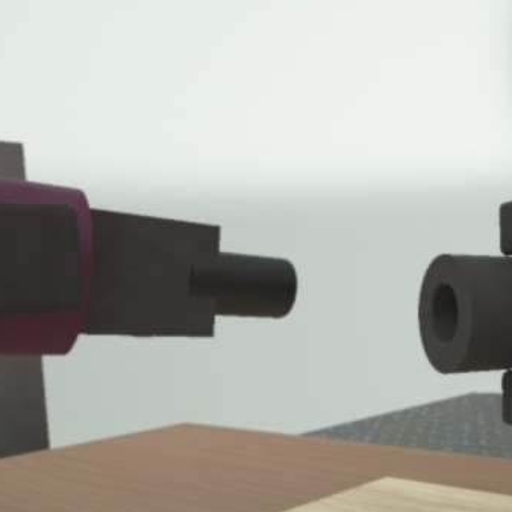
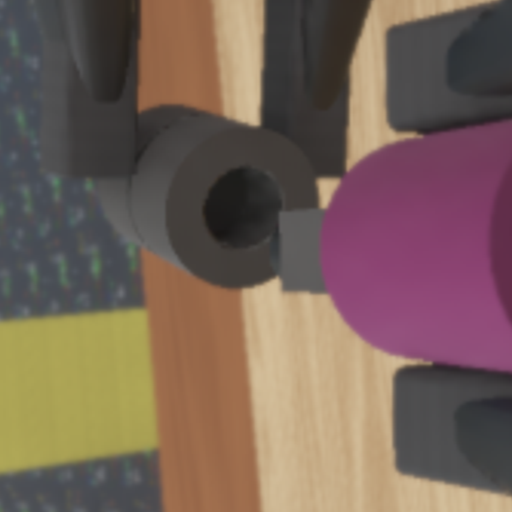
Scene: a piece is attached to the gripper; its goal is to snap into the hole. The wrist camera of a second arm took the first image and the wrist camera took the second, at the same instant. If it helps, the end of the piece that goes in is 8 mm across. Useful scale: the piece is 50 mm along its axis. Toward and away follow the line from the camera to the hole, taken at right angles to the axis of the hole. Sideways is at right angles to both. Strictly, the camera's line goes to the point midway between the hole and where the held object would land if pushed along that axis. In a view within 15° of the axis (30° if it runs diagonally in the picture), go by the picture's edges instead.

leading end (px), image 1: (283, 288)
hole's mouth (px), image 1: (443, 313)
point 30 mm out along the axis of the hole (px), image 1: (228, 317)
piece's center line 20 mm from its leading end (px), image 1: (110, 275)
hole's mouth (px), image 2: (245, 208)
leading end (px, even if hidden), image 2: (307, 251)
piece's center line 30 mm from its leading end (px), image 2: (459, 247)
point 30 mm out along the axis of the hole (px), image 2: (375, 263)
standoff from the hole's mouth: 23.2 mm
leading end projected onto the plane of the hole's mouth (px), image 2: (213, 210)
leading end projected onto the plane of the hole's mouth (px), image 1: (442, 289)

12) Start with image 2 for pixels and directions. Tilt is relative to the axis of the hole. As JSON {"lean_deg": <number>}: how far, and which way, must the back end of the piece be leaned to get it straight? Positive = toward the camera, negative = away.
{"lean_deg": -7.9}

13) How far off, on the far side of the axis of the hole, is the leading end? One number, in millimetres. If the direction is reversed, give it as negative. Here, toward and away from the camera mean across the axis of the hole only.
-3.4

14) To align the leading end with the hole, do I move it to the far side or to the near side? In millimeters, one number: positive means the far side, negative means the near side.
3.4

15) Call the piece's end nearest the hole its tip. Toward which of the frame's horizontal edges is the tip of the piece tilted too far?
Toward the bottom edge

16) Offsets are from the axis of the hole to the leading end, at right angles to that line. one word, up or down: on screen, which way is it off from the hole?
down

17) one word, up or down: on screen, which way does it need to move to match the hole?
up

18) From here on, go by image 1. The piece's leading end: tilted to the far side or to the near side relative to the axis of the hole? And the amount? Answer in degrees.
far side, 11.9°

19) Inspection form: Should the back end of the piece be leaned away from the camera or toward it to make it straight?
The back end should be leaned 11.9° away from the camera.

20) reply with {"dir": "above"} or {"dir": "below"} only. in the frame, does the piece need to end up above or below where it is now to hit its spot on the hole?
{"dir": "below"}
